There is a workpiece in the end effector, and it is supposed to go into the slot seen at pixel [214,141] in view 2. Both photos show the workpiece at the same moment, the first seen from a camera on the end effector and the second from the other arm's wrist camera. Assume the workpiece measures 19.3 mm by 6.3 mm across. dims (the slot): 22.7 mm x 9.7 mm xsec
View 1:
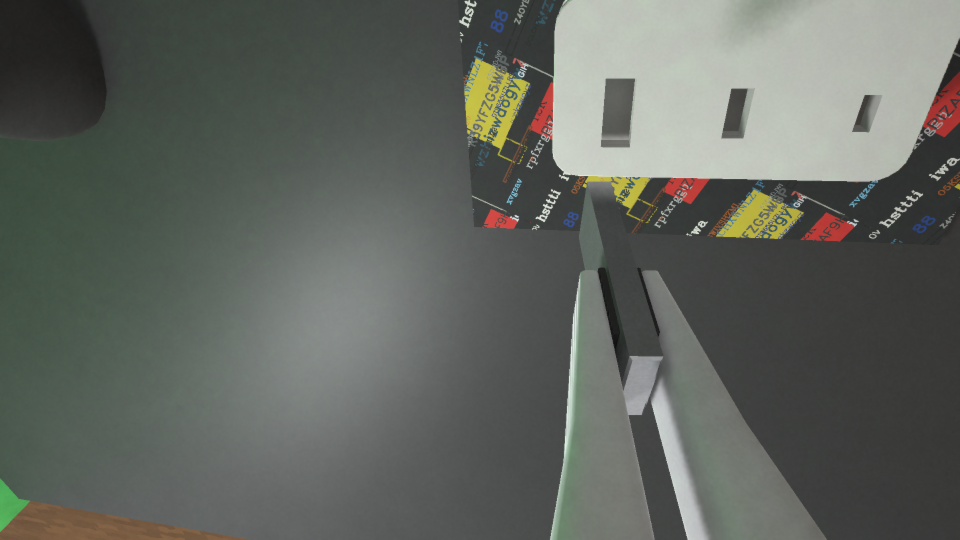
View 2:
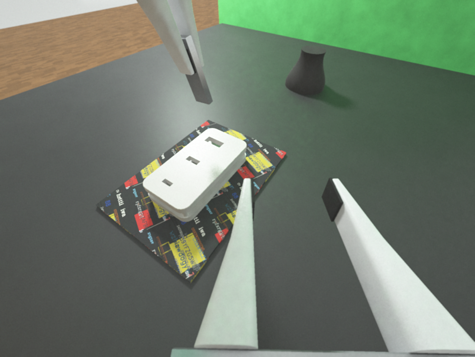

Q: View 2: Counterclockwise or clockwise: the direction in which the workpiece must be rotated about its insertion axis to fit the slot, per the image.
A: counterclockwise
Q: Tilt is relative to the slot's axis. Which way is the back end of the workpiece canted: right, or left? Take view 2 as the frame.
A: It's canted left.
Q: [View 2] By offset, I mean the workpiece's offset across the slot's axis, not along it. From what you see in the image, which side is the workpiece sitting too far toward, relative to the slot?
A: The left
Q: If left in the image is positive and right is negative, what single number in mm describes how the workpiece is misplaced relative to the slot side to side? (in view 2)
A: +5.4 mm
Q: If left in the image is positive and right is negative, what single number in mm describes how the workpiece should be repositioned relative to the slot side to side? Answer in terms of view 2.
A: -5.4 mm
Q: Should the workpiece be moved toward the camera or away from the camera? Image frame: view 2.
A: toward the camera
